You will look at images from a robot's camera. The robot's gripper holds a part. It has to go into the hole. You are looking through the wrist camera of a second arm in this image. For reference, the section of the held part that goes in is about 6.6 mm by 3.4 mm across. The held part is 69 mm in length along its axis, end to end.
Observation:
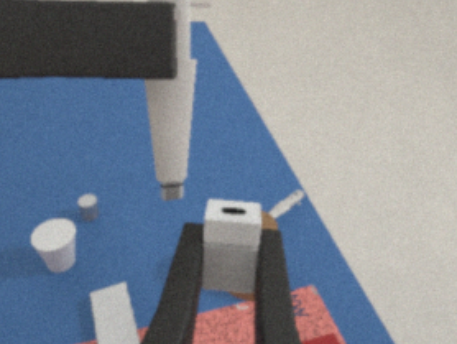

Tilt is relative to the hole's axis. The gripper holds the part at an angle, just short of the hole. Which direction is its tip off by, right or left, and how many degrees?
Right, 2 degrees
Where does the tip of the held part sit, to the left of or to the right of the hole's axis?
left
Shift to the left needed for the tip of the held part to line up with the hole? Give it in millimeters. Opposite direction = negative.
-18
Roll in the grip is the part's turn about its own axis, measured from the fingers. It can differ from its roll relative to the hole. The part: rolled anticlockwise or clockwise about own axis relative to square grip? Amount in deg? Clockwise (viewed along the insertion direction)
Hard to tell from this view: probably between 1° clockwise and 32° anticlockwise. A closer look or another angle would help.
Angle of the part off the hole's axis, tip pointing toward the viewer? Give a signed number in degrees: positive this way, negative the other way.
1
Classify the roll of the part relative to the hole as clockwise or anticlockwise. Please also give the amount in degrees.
Hard to tell from this view: somewhere between 1° clockwise and 33° anticlockwise. I'd look again from closer, or from another side.
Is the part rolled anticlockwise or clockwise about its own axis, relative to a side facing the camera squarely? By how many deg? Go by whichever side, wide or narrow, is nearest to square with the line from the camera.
Can't tell exactly from this view: probably between 9° anticlockwise and 42° anticlockwise. A closer look or another angle would help.
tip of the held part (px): x=171, y=197
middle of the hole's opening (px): x=233, y=211
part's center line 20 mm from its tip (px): x=170, y=130
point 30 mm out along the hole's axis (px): x=241, y=110
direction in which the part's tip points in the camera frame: [-0.02, 0.96, 0.27]
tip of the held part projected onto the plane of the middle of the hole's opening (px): x=171, y=206
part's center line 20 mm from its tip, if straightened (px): x=173, y=131
